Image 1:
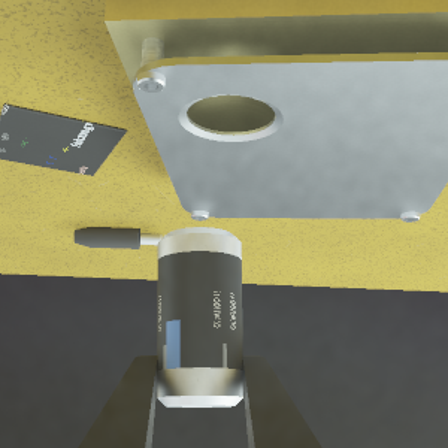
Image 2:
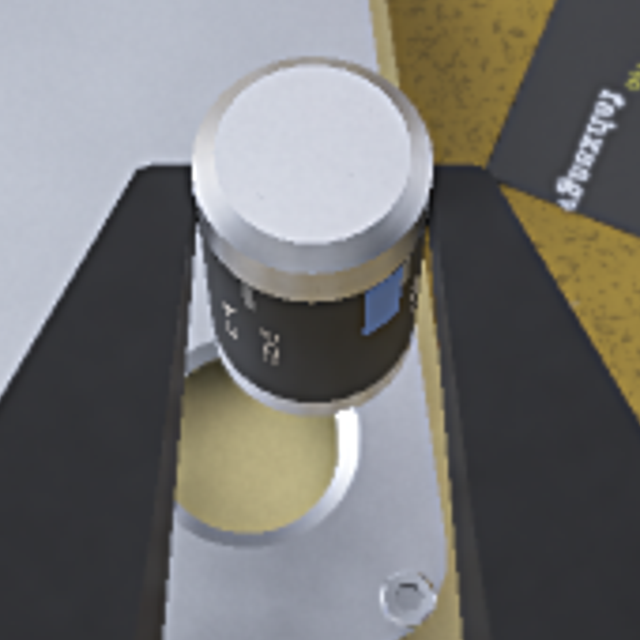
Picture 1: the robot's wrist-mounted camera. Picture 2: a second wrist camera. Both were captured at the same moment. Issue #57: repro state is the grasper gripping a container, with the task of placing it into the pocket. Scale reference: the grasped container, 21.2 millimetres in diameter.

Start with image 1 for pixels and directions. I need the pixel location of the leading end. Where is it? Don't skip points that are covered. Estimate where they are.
(199, 237)

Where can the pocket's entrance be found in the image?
(230, 120)

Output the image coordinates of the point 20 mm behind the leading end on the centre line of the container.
(199, 314)

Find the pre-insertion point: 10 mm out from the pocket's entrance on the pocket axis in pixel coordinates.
(229, 157)

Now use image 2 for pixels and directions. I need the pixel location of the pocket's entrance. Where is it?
(247, 439)

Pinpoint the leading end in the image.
(314, 327)

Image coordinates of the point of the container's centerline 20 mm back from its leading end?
(313, 254)

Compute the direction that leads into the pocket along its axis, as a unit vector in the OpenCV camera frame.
[-0.04, 0.41, 0.91]

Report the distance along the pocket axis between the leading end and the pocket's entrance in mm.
29.9 mm

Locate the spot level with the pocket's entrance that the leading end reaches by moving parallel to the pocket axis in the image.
(303, 415)

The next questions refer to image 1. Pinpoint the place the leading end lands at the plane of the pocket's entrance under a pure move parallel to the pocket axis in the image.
(204, 124)

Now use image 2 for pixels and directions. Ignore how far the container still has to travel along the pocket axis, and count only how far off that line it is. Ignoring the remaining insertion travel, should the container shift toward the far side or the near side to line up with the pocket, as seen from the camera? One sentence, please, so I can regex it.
It should shift toward the near side.

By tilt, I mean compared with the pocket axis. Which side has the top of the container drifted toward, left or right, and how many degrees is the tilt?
Left, 3°

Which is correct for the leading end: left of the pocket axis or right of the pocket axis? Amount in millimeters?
6.4 mm right

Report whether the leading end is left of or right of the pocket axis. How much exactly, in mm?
6.4 mm right

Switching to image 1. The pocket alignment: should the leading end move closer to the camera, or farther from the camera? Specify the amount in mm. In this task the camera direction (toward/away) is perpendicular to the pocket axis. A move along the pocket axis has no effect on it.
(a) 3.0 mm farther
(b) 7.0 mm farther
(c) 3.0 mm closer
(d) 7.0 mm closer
c

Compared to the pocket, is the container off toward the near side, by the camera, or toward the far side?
Toward the far side, 3.0 mm.

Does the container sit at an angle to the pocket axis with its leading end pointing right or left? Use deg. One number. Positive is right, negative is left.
-3

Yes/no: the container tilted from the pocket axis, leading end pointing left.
yes
